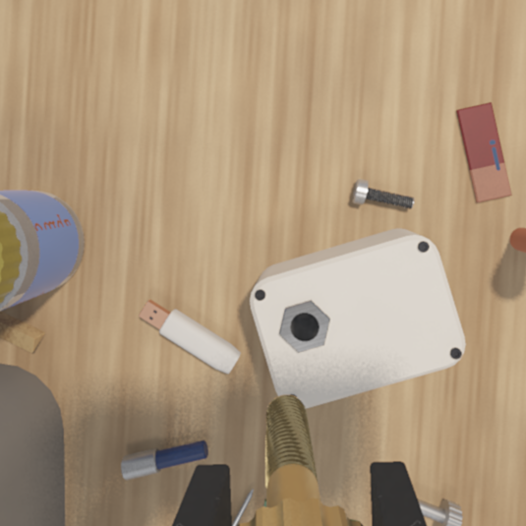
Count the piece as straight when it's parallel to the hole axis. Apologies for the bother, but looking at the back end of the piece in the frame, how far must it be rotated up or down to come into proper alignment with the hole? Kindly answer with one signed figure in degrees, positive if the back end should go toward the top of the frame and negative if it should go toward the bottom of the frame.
+3°

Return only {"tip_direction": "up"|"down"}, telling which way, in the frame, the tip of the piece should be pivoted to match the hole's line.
{"tip_direction": "down"}

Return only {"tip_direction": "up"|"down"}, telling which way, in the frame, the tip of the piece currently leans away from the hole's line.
{"tip_direction": "up"}

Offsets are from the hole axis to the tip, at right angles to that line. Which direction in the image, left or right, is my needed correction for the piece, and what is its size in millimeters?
Right, 4.0 mm

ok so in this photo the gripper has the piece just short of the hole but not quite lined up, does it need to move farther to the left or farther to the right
farther to the right

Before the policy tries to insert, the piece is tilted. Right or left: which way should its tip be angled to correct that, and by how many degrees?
Right, 5 degrees

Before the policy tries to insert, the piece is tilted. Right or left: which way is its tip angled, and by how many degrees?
Left, 5 degrees
